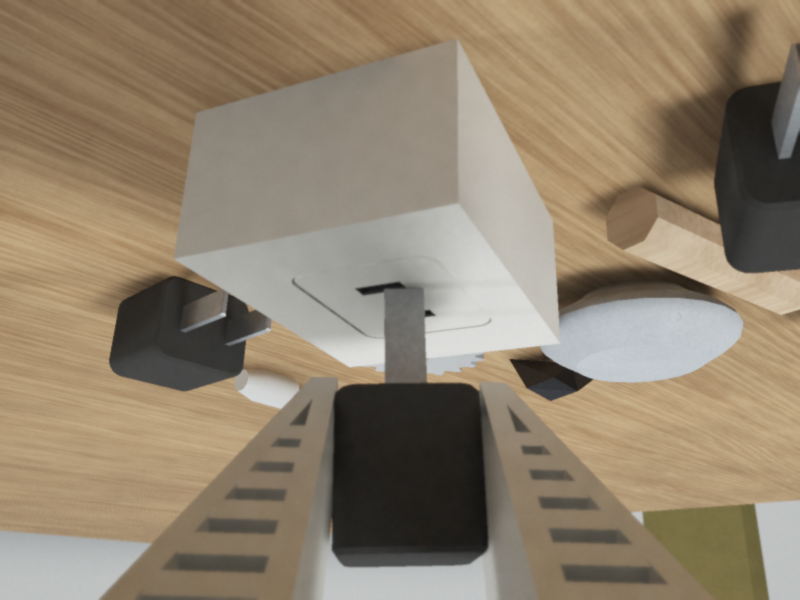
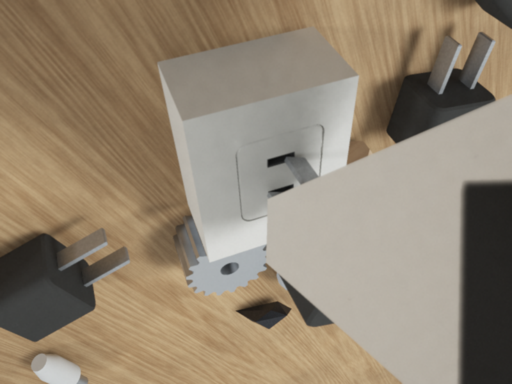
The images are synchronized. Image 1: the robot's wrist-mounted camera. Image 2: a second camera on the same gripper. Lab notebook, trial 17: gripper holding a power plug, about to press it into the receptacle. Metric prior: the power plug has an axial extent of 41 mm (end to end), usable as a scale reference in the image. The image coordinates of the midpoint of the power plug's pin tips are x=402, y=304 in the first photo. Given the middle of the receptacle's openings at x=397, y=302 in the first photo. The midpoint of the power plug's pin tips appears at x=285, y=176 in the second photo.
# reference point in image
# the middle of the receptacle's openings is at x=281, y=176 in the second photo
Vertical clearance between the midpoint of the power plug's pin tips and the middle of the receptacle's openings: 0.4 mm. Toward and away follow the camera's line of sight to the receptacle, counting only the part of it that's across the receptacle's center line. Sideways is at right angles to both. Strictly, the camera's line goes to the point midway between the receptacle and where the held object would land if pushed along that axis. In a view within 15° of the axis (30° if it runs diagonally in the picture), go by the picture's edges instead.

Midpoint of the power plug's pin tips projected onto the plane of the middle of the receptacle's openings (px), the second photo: x=284, y=175
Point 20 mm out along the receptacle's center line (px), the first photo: x=393, y=420
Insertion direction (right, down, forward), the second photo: [-0.35, -0.68, 0.64]
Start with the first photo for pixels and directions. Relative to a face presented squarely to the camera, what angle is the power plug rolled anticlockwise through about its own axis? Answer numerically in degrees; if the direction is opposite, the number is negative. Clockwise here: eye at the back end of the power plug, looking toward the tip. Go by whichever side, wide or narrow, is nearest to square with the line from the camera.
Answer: -2
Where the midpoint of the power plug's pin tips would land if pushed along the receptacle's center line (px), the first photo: x=403, y=302
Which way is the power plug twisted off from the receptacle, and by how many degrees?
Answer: Clockwise, 25°
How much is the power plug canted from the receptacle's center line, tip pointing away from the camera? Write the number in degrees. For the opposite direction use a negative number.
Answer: 1
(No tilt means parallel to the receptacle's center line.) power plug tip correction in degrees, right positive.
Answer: 3
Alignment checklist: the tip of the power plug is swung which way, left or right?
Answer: left
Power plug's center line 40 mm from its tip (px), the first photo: x=408, y=556
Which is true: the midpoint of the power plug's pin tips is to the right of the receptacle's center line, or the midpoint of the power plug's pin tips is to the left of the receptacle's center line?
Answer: Right
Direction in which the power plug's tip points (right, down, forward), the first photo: [-0.02, -0.92, 0.40]
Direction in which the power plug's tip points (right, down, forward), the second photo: [-0.39, -0.67, 0.63]
